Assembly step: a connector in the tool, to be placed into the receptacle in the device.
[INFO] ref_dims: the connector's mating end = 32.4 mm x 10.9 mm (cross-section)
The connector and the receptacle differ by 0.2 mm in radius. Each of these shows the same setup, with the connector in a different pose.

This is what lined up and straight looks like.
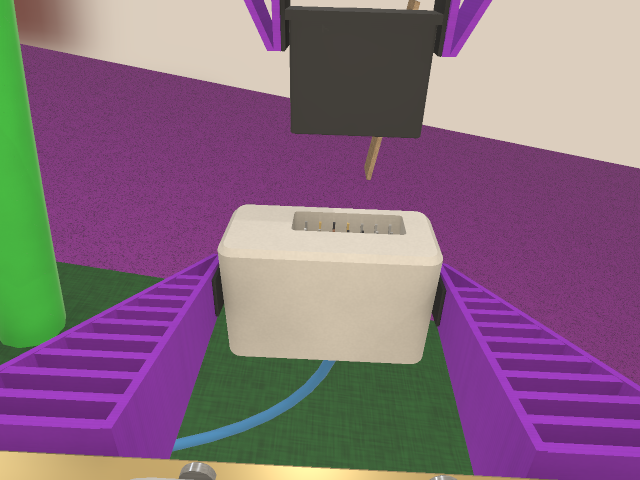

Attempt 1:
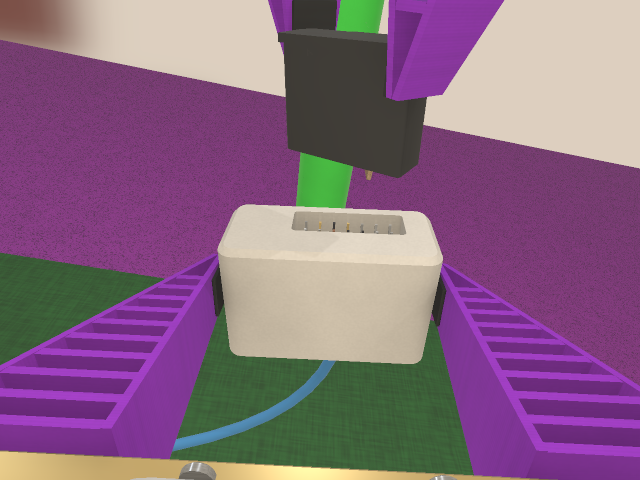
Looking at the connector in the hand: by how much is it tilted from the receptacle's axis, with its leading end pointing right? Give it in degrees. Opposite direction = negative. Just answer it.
1
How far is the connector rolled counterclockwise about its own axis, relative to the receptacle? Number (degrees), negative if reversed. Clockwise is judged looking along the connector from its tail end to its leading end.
-33
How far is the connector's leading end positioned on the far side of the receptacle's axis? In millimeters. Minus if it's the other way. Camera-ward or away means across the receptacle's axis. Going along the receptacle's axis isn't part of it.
-7.4
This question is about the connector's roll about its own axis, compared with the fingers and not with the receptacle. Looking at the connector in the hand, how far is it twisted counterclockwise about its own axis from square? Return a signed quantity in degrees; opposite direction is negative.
21

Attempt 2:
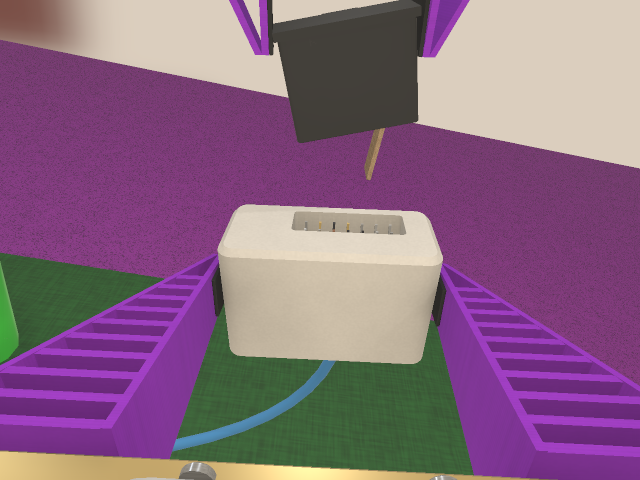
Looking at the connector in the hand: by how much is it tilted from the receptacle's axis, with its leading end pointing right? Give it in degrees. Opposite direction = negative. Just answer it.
10
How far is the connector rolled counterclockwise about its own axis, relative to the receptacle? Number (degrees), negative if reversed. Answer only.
7
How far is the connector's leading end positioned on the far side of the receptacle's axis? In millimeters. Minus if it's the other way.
6.5
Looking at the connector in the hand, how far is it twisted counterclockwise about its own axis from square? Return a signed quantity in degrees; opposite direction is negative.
0

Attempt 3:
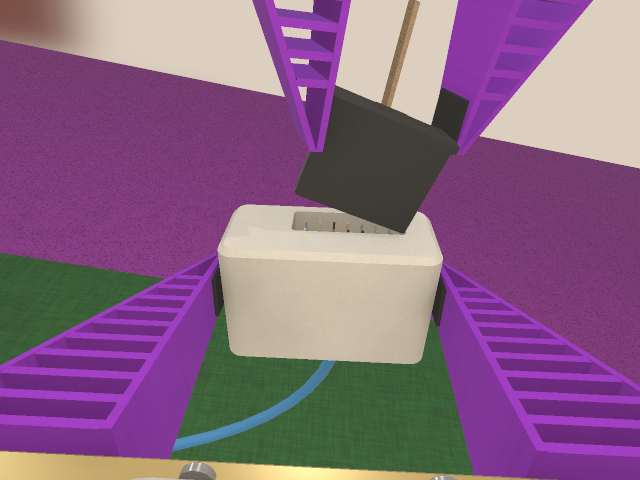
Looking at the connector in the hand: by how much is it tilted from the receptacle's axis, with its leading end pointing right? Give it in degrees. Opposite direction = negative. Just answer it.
-20
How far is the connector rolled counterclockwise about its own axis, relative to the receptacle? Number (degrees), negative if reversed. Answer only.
0
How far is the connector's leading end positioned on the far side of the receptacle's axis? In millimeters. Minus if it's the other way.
-2.5
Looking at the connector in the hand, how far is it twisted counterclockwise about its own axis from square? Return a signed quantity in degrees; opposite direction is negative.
-19

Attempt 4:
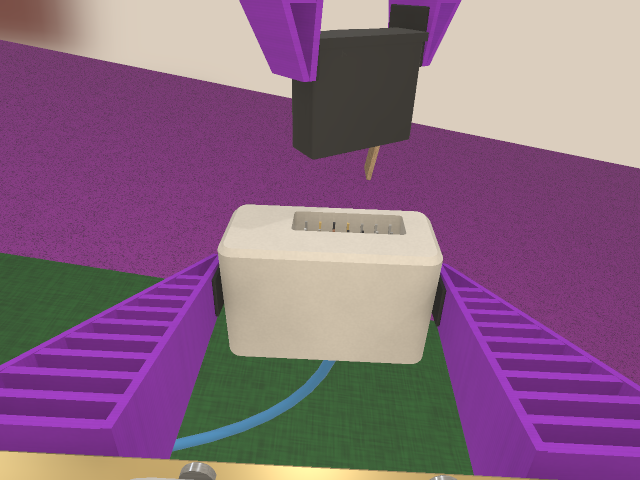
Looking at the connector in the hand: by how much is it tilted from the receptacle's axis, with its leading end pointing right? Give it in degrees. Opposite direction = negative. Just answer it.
0
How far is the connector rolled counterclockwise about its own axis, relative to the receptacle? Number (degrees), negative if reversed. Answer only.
35
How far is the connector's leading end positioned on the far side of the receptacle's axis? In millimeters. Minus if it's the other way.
3.8
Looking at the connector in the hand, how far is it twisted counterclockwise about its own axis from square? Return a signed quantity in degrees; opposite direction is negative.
-7

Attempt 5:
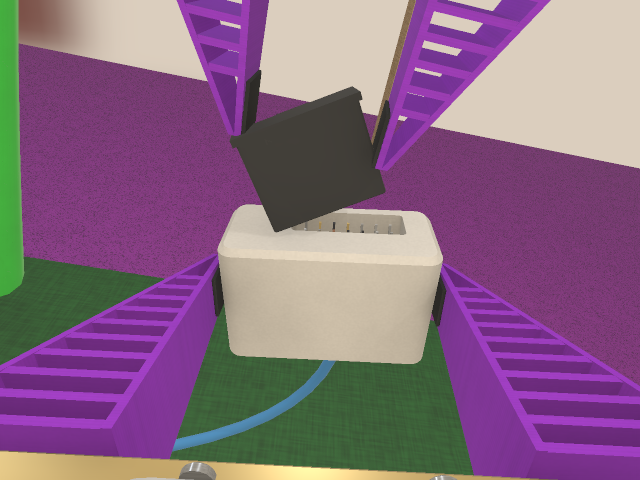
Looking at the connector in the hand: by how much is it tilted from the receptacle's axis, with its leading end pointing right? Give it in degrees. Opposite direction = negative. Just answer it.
21
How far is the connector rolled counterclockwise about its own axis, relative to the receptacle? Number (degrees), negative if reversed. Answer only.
10
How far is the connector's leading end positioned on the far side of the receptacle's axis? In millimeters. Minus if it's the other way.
-2.0
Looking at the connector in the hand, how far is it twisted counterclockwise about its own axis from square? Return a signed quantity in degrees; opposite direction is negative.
12

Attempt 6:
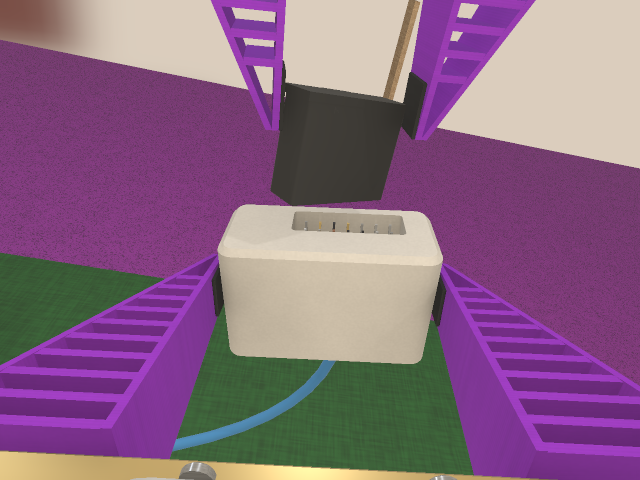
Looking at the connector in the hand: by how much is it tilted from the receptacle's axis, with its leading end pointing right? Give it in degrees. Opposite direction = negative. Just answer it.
-10
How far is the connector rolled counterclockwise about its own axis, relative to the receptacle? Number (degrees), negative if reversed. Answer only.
39
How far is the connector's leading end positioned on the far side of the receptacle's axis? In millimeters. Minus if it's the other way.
-2.2
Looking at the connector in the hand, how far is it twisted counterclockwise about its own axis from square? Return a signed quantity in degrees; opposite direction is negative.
30
